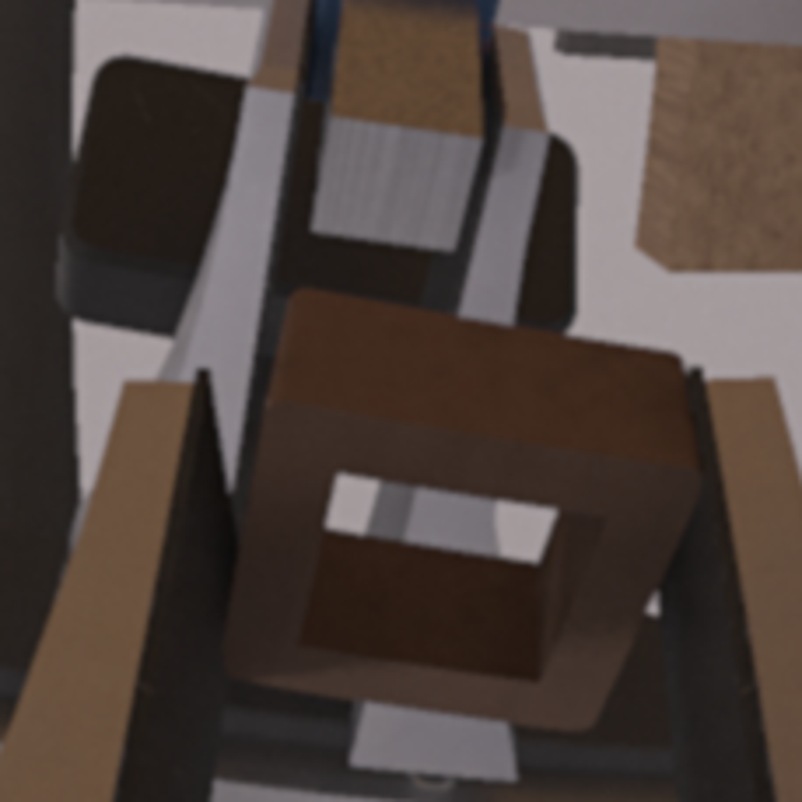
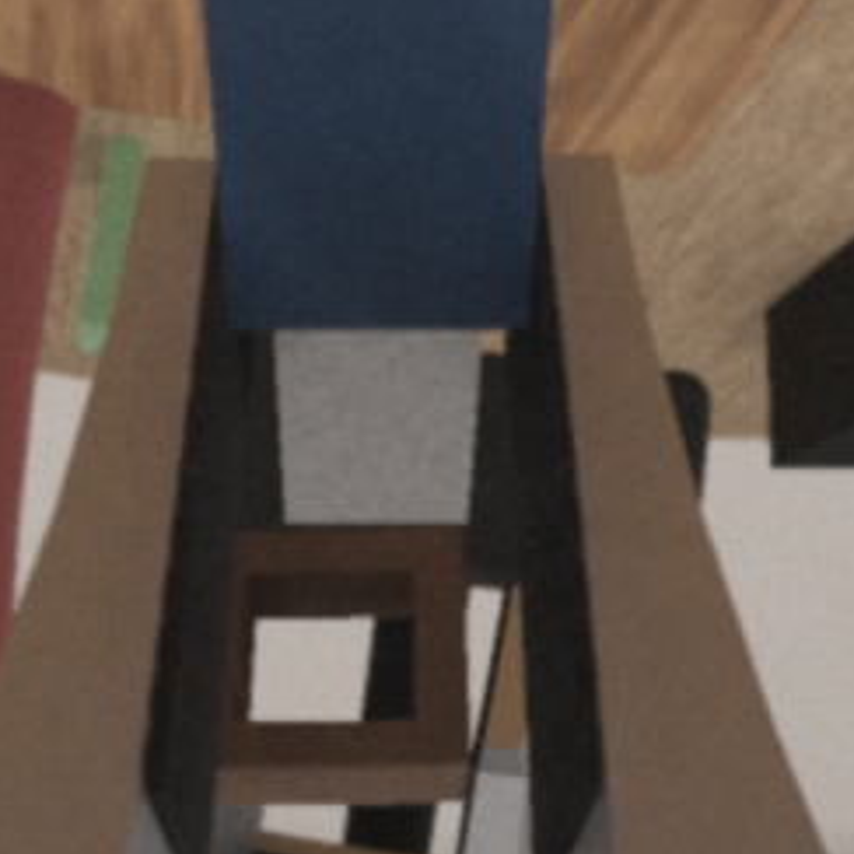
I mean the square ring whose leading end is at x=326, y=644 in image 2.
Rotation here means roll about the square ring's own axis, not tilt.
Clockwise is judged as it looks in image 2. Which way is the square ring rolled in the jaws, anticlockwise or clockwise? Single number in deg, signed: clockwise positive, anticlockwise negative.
-12

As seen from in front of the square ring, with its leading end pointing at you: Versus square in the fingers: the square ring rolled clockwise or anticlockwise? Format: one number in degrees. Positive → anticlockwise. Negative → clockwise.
+12

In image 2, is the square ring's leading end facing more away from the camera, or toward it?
Toward

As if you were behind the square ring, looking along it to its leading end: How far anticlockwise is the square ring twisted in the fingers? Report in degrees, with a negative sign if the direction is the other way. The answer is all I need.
-12

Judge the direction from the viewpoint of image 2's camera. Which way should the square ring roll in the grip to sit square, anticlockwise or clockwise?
Clockwise
